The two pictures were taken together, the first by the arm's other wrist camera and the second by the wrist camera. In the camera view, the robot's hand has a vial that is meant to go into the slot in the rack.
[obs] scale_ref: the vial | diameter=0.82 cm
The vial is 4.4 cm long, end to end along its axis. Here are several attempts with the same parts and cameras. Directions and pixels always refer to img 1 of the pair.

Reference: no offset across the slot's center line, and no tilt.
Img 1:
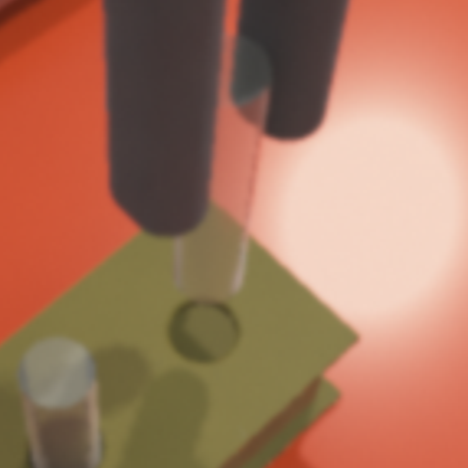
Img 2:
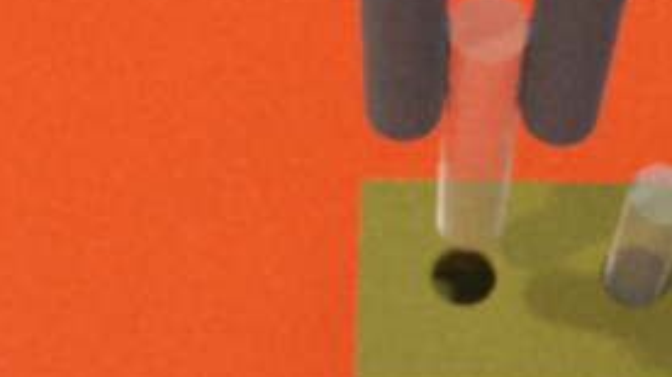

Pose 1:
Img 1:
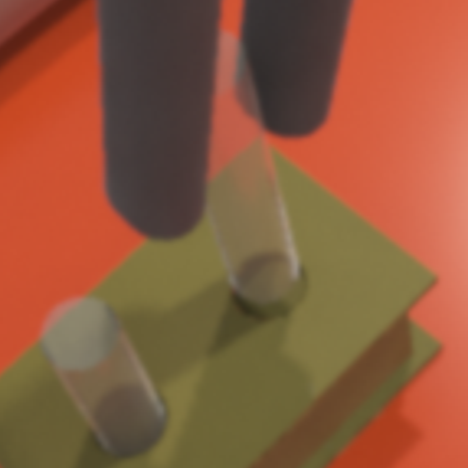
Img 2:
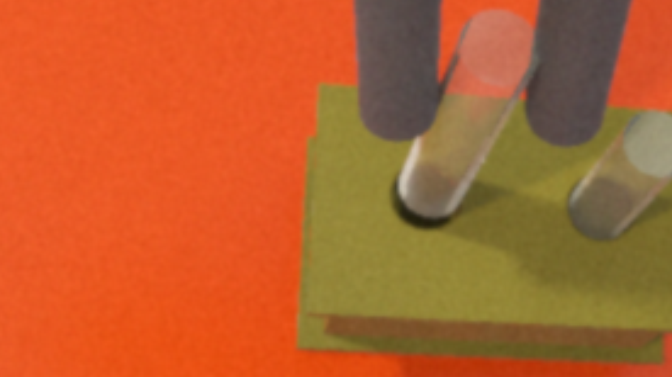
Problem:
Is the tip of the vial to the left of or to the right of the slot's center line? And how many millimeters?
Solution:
0 mm
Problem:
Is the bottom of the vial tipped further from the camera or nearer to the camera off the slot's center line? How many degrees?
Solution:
0°
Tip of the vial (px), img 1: [264, 274]
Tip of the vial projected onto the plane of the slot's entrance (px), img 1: [267, 285]
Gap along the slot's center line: 3 mm
